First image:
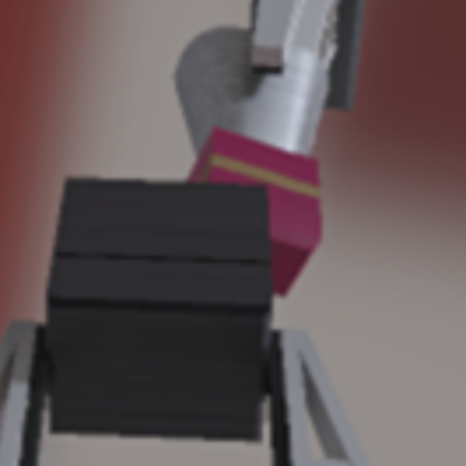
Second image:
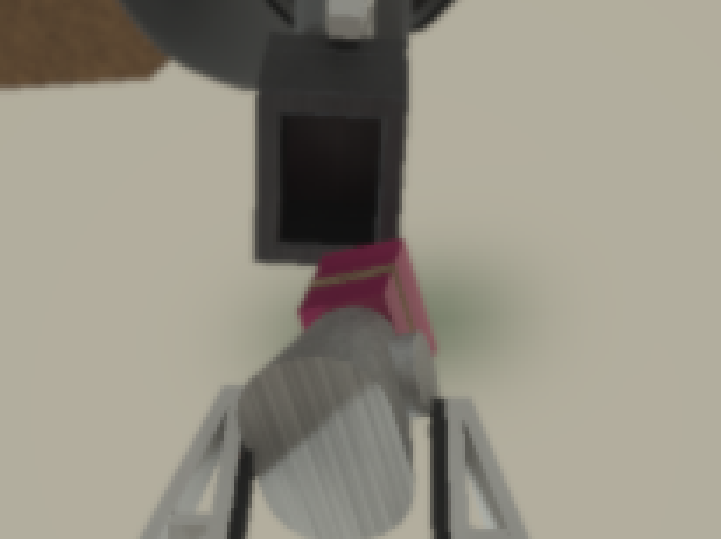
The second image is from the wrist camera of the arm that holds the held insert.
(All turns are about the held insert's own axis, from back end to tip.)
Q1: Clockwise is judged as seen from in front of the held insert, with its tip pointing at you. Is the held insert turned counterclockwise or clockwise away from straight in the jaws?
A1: Clockwise

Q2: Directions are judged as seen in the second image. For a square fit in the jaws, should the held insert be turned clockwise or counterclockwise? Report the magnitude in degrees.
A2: Clockwise, 19 degrees

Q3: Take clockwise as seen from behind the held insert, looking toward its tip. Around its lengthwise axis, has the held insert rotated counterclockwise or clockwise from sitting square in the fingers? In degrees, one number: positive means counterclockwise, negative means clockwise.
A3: 19

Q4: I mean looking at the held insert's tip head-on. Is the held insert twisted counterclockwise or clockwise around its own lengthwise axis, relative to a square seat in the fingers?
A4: Clockwise
